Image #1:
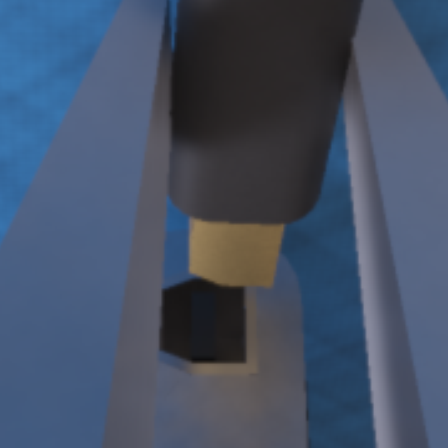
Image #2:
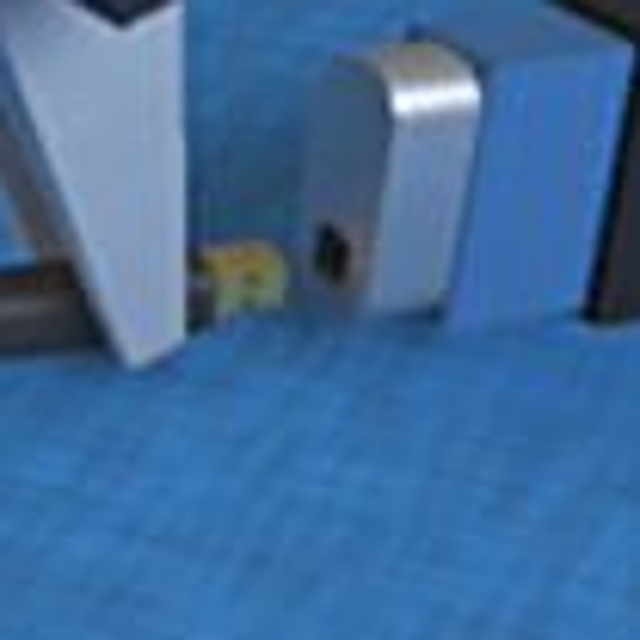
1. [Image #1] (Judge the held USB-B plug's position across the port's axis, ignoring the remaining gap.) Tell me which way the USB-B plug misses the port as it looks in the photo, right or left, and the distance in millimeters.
Right, 2.4 millimeters
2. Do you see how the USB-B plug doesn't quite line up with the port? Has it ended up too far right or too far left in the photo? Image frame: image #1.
It's ended up too far right.
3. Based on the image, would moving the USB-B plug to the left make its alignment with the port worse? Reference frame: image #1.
No
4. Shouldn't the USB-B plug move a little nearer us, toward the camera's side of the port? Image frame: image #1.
Yes
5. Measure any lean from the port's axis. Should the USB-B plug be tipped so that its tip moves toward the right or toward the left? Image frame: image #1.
Its tip should move toward the right.
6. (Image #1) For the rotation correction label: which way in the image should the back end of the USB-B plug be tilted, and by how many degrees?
Left, 4°
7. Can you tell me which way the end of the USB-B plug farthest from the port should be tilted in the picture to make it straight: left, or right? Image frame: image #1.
Left
